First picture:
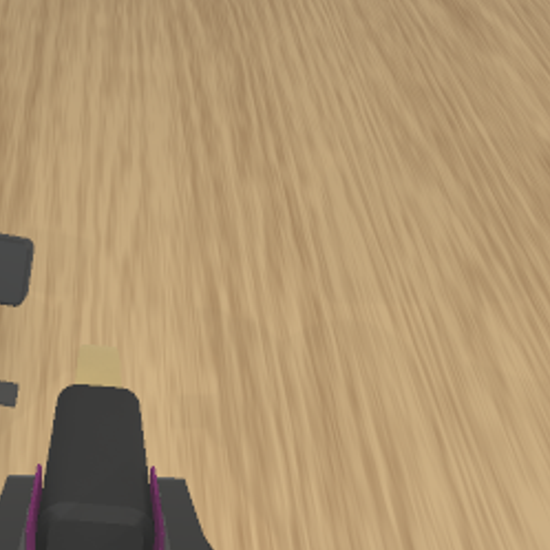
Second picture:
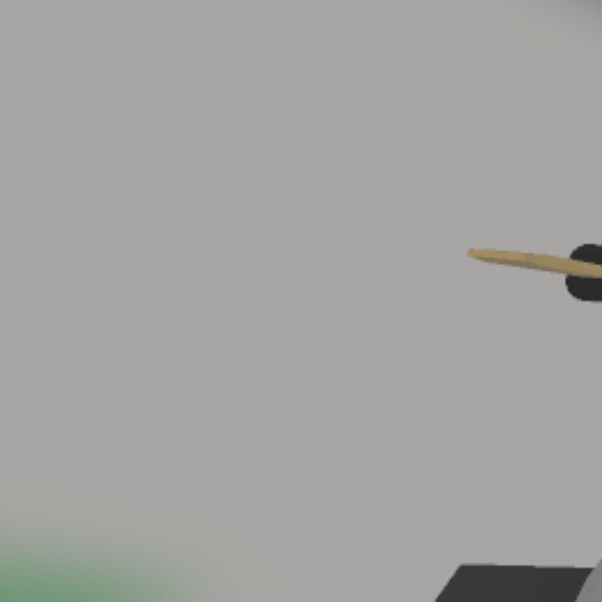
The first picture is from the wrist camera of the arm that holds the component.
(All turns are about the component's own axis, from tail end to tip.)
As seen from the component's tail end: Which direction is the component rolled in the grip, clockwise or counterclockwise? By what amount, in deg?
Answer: 4° clockwise
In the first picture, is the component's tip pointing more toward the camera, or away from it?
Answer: away
